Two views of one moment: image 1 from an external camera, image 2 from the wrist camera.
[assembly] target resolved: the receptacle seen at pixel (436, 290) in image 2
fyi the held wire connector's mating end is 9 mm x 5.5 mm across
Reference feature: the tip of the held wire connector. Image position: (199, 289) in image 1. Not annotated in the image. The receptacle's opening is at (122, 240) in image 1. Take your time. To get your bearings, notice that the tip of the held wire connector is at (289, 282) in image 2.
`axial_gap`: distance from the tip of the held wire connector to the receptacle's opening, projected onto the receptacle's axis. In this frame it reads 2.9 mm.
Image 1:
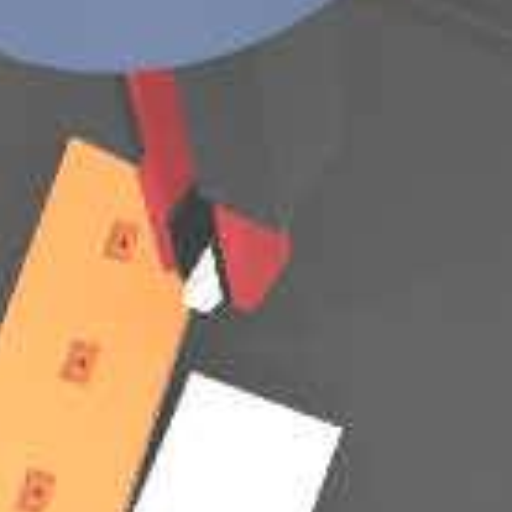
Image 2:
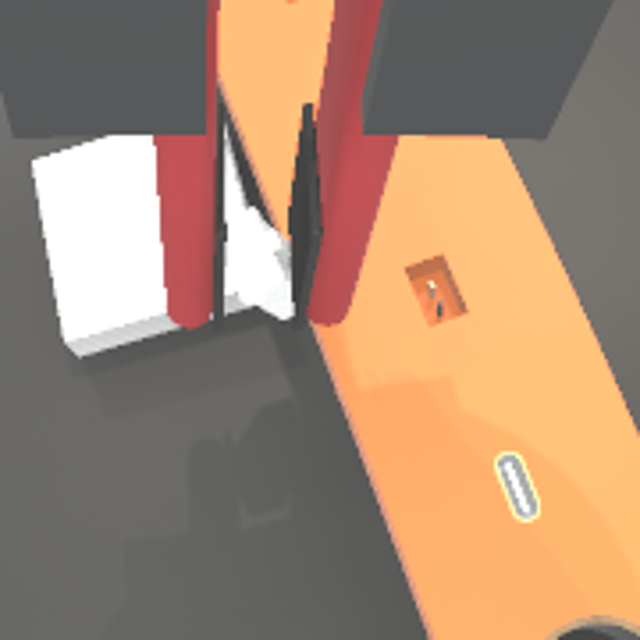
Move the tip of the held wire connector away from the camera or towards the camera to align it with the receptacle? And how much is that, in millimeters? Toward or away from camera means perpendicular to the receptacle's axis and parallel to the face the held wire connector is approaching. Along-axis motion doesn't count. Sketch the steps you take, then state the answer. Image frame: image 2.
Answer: Image 2: lower end at (289, 282), receptacle at (436, 290)
Image 1: lower end at (199, 289), receptacle at (122, 240)
Let g be the gap along the axis, d the offset away from image 2's camera, and s the offset to the right in image 2
s ≈ -19.5 mm
In image 2 it looks 0.0 mm out along the axis: 0.36 g + 0.92 d + 0.17 s = 0.0
In image 1 it looks -7.9 mm out along the axis: 0.47 g - 0.8 d + 0.37 s = -7.9
Solving: g = 2.8 mm, d = 2.5 mm
=> Towards, 2.5 mm

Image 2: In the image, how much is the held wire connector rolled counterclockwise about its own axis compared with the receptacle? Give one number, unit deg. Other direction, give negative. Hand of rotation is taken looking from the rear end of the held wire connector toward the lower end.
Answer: 3

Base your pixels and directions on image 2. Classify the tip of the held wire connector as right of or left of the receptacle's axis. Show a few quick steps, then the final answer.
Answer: Lower end at (289, 282), receptacle at (436, 290)
Gap along the axis ≈ 2.9 mm
Pushed straight in, it lands at (291, 290)
Its miss has a component of 143.6 px left
Scale that way ≈ 7.37 px/mm
Offset = 143.6 / 7.37 = 19.5 mm
=> Left

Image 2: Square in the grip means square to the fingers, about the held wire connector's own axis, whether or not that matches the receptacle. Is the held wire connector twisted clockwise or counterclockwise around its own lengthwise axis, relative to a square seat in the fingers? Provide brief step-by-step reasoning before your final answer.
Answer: Across its lower end, its midline runs from (271, 292) to (307, 273)
Square in the fingers, that would run from (270, 285) to (308, 280)
So it's rolled about 22° counterclockwise
=> Counterclockwise

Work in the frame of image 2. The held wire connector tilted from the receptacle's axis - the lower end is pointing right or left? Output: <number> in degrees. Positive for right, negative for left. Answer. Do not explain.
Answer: 15

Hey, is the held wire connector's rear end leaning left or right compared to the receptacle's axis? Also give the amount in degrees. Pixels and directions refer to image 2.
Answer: Left, 15°
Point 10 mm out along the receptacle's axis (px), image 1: (125, 217)
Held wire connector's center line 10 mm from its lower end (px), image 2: (261, 263)
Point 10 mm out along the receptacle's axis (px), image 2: (437, 261)
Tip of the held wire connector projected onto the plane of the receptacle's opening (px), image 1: (198, 295)

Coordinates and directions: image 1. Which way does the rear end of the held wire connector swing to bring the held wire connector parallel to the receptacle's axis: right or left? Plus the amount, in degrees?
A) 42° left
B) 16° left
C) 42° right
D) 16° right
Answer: B

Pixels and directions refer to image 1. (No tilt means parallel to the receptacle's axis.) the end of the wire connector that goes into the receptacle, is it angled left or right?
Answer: left
